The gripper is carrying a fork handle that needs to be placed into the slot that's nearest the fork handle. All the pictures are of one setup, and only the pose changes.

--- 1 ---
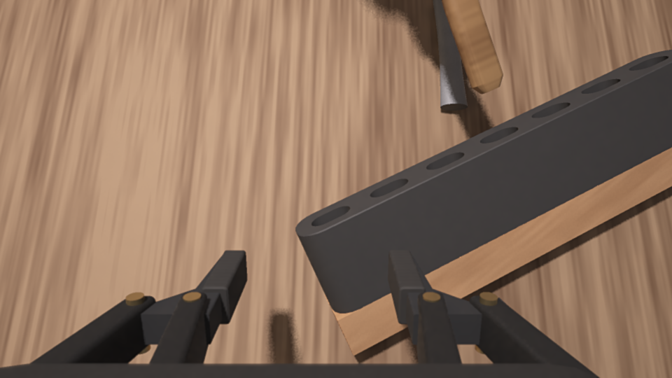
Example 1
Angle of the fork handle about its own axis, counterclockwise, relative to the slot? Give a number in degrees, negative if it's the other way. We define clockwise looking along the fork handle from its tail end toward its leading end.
0
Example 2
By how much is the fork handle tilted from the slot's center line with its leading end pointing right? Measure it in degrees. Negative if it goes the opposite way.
3
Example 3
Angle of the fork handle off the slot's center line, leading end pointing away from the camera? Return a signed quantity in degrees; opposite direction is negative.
-5
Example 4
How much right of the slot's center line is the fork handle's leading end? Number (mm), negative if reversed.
1.6
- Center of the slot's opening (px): (499,135)
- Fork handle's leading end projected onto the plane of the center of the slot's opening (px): (502,133)

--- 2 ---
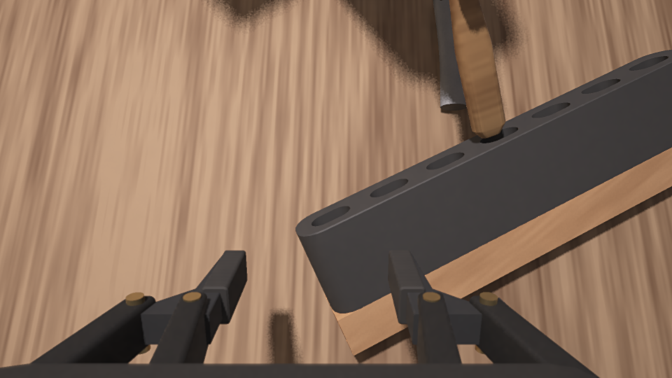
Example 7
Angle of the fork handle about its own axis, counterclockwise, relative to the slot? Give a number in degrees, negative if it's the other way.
-13
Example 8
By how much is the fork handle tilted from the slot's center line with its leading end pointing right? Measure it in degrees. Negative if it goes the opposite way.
-4
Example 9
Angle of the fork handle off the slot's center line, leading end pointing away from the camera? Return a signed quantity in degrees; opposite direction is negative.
8
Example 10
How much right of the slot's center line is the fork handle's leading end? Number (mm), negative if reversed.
-3.2
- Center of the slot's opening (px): (499,135)
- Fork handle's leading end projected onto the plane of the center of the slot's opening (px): (491,138)

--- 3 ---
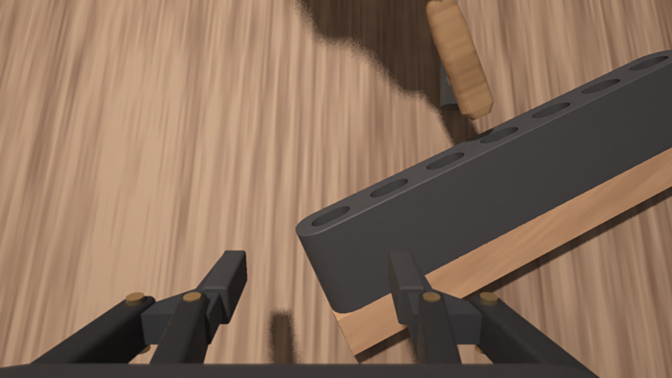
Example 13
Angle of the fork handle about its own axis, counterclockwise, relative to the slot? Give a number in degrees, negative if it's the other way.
-10
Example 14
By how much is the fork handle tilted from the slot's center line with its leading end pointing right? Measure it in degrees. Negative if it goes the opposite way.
3
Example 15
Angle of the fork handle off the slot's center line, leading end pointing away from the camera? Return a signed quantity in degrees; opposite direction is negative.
-2
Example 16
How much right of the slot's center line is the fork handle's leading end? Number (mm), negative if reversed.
-4.8
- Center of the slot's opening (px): (499,135)
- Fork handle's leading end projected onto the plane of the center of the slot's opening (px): (488,140)

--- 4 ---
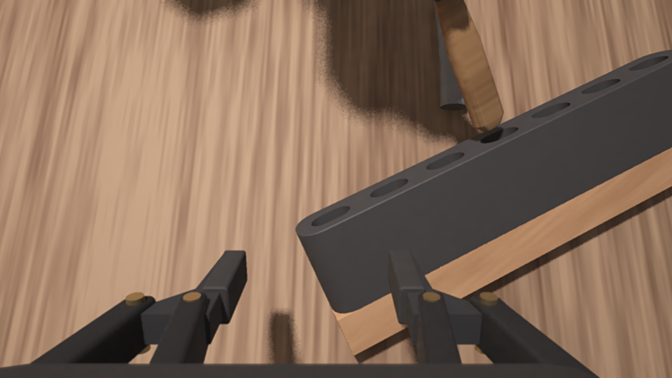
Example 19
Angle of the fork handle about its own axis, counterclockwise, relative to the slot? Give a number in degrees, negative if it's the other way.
-1
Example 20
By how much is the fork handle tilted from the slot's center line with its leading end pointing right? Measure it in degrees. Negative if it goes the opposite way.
2
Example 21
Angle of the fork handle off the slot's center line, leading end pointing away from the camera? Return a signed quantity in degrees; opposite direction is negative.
11
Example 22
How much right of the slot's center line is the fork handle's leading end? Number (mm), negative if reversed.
-2.1
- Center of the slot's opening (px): (499,135)
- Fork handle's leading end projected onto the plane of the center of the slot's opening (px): (493,136)
